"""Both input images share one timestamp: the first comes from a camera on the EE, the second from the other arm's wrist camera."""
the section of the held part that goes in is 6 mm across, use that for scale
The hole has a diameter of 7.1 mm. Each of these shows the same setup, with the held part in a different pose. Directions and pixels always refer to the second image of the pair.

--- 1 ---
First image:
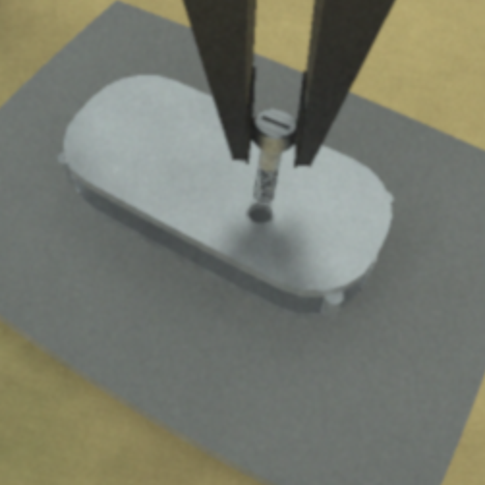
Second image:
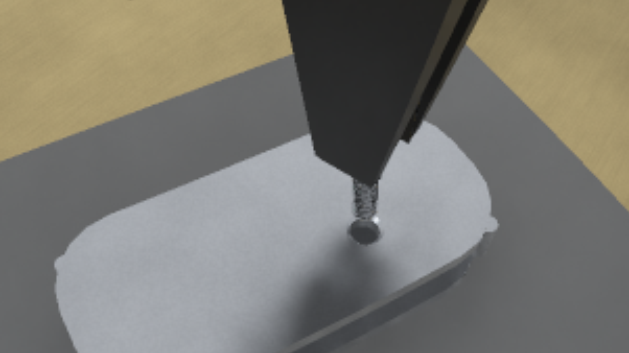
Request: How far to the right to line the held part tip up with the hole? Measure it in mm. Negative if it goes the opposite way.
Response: +1.1
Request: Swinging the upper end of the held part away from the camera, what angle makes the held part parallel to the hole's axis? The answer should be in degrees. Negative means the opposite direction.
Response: -7
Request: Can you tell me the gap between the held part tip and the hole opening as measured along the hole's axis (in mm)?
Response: 5.0 mm

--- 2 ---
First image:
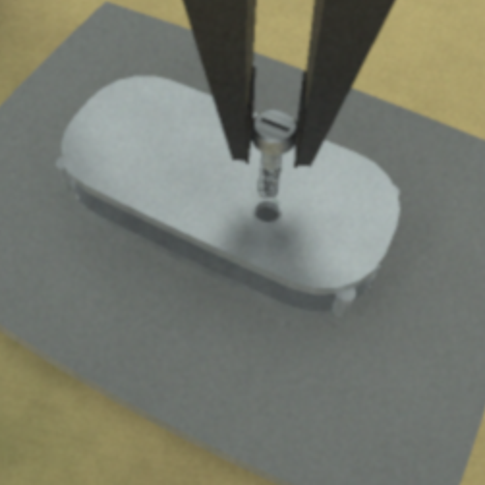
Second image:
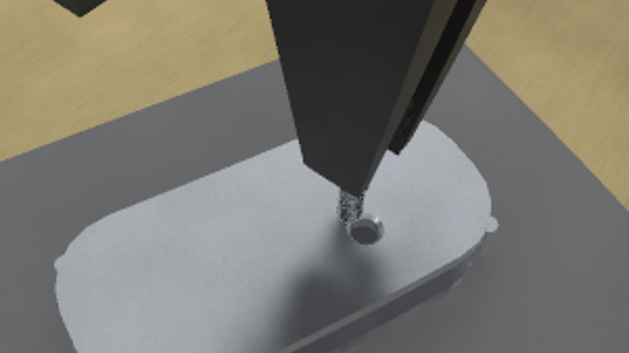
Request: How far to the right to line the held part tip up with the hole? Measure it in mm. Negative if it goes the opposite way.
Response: +4.4
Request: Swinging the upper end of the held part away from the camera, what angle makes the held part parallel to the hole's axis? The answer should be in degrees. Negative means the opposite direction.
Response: -2
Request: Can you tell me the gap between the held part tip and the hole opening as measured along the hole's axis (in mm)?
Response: 2.0 mm

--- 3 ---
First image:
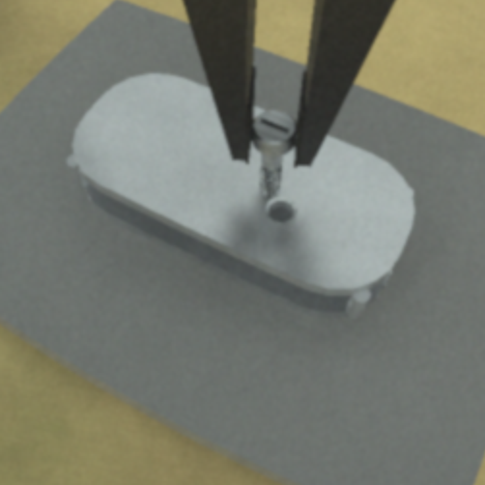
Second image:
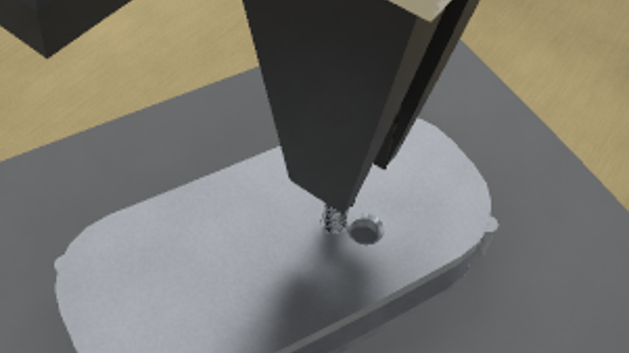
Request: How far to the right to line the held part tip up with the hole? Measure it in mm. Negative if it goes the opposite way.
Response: +7.5
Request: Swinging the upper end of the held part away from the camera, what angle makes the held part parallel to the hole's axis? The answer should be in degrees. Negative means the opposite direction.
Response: 0
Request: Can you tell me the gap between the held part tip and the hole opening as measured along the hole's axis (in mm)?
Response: 0.3 mm

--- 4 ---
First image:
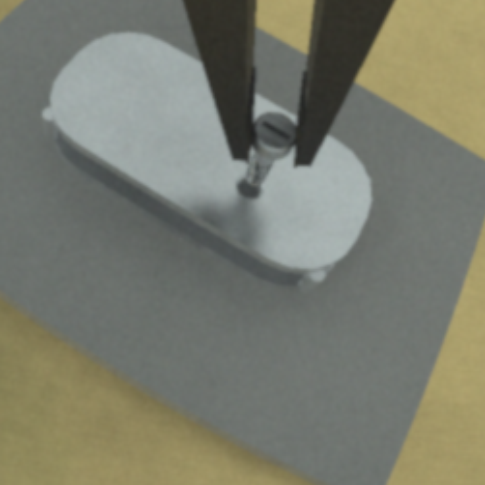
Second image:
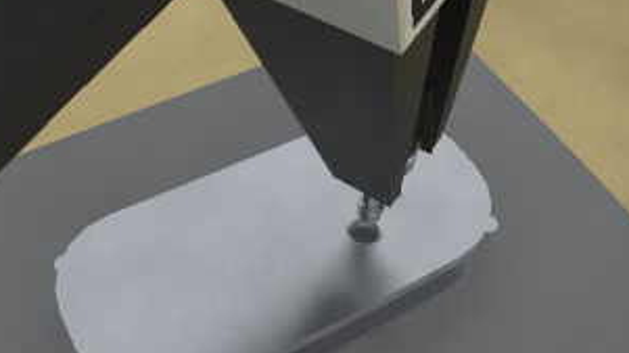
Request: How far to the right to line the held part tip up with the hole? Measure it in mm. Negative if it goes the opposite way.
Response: +0.1
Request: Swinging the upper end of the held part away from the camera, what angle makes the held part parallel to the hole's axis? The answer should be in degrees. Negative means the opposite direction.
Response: +3
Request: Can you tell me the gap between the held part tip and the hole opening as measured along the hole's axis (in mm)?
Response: 5.7 mm

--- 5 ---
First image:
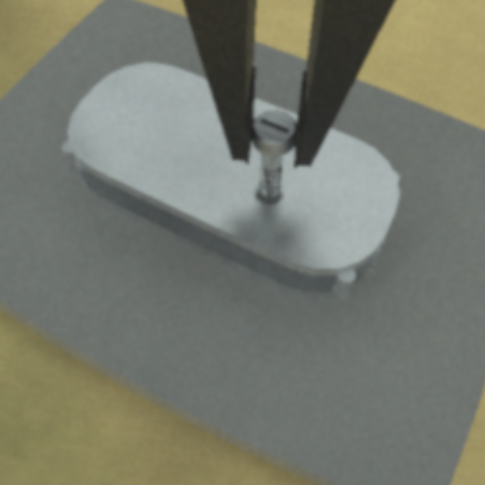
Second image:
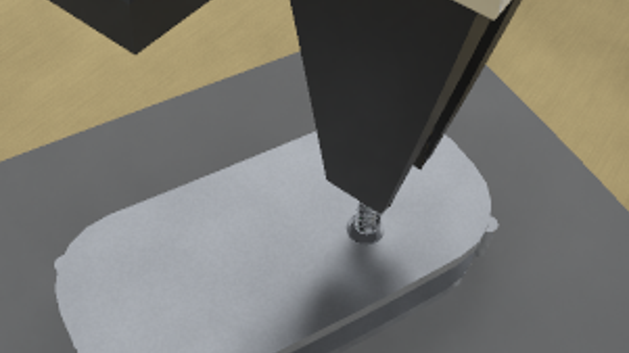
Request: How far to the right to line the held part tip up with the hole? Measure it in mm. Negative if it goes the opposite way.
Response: 0.0
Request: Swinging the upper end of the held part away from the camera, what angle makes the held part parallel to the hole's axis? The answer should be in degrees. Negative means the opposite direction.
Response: 0
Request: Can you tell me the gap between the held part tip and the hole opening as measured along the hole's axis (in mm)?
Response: 1.9 mm
